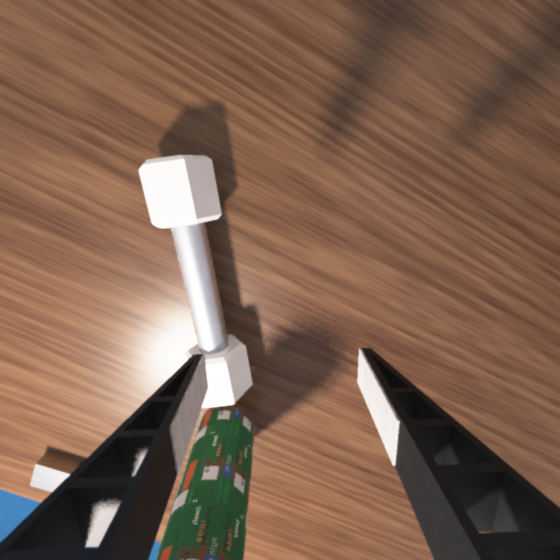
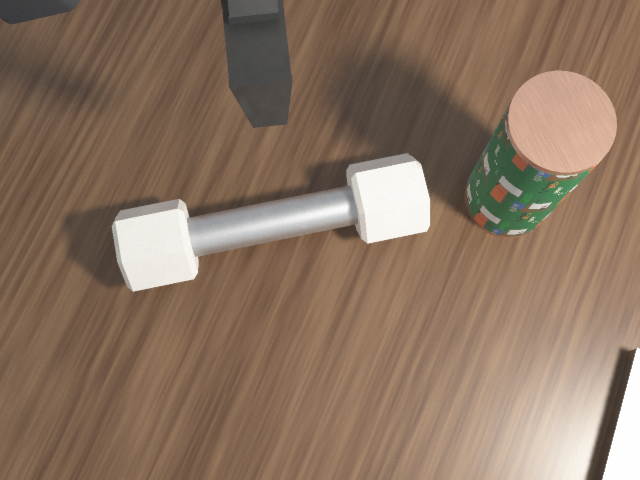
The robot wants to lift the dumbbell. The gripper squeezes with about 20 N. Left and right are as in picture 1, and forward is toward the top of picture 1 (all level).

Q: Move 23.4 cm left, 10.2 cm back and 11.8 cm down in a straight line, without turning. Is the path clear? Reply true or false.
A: true
